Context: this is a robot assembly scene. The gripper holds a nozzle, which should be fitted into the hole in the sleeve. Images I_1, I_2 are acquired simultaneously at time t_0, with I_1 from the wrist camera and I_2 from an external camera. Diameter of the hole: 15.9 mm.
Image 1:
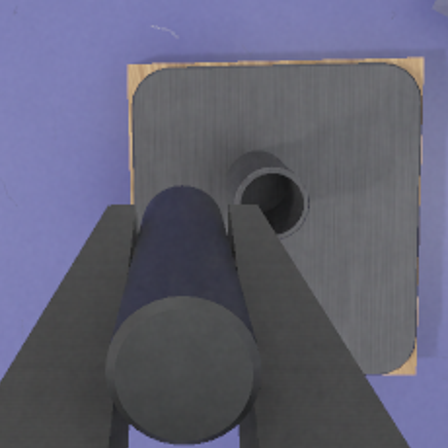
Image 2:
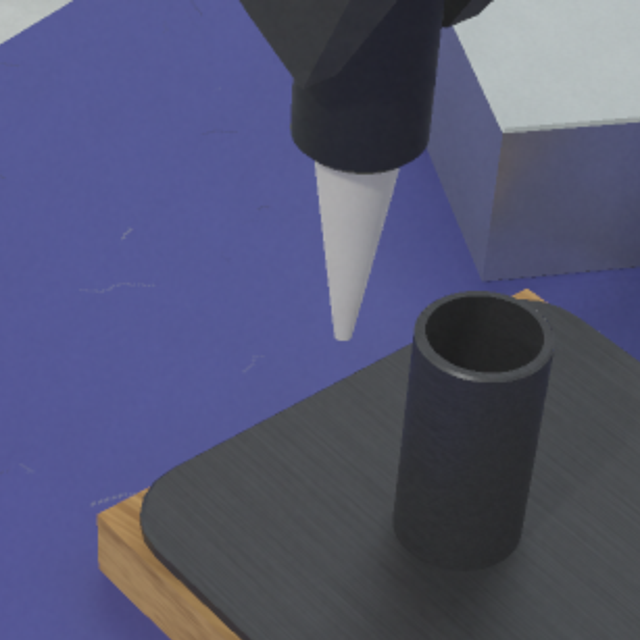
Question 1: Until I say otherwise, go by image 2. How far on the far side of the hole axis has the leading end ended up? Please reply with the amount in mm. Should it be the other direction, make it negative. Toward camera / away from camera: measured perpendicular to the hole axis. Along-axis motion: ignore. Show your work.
Image 2: leading end at (343, 335), hole at (484, 333)
Image 1: leading end at (182, 197), hole at (272, 204)
Let g be the gap along the axis, d the offset away from image 2's camera, and s the offset to the right in image 2
s ≈ -18.2 mm
In image 2 it looks -2.6 mm out along the axis: 0.77 g + 0.64 d + 0.03 s = -2.6
In image 1 it looks -17.1 mm across the axis (right is positive): 0.98 d + 0.2 s = -17.1
Solving: g = 8.7 mm, d = -13.7 mm
=> -13.7
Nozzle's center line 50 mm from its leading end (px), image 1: (182, 249)
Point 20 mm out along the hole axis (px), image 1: (283, 220)
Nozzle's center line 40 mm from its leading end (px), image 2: (365, 65)
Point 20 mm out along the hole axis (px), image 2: (502, 213)
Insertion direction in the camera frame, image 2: [-0.04, 0.71, 0.71]
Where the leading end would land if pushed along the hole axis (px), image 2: (338, 386)
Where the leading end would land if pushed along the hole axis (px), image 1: (182, 191)
